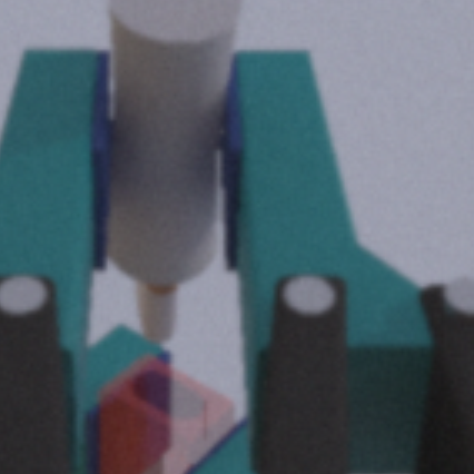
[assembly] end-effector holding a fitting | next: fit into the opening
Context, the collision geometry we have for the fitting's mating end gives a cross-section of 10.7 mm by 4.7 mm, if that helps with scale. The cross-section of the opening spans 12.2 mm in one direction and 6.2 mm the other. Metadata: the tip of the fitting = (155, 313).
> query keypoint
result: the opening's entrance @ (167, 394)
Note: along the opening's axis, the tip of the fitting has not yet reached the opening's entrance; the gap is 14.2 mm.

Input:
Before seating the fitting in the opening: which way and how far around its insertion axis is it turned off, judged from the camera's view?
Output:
clockwise 40°
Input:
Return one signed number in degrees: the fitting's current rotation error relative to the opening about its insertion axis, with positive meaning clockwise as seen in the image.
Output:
40
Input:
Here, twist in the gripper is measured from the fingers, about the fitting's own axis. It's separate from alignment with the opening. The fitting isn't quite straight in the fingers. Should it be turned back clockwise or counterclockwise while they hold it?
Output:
It should be turned back clockwise, 10 degrees.
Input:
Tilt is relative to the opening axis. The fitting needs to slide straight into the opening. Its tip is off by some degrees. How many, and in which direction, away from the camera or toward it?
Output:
12 degrees, away from the camera.
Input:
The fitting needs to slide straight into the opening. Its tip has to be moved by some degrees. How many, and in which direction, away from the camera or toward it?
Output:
12 degrees, toward the camera.
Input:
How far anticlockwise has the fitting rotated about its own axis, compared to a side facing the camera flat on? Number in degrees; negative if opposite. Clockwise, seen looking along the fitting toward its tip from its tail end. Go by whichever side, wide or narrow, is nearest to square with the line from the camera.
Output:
12
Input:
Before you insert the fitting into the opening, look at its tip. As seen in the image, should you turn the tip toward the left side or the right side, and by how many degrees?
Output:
The right side, 2 degrees
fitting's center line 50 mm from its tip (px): (172, 33)
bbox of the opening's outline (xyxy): [129, 370, 205, 419]
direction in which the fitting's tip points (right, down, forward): [-0.06, 0.82, 0.57]
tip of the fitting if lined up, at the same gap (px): (167, 314)
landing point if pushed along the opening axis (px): (154, 393)
